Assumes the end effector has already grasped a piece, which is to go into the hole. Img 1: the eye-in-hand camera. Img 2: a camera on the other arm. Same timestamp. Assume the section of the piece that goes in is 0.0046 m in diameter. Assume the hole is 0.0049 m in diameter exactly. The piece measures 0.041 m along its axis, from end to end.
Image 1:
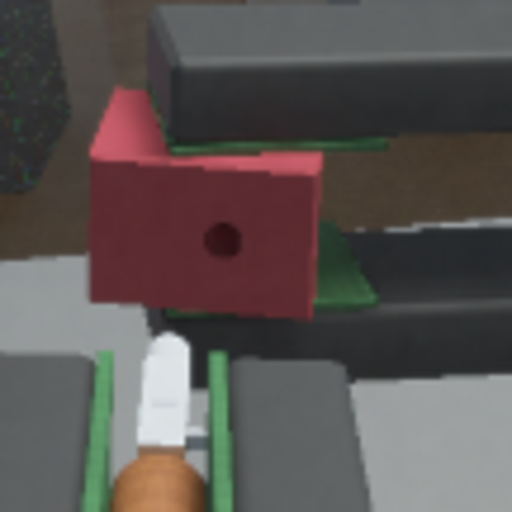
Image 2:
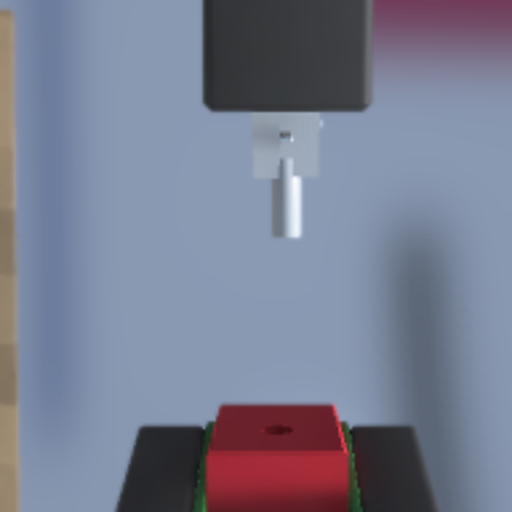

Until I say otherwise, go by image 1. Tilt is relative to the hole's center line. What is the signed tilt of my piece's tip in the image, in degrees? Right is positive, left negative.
-5°
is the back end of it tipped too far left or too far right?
right
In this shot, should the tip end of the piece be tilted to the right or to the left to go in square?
It should be tilted to the right.
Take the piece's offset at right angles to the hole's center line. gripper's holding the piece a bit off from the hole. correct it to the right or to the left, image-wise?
to the right
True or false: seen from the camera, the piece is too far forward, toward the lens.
True
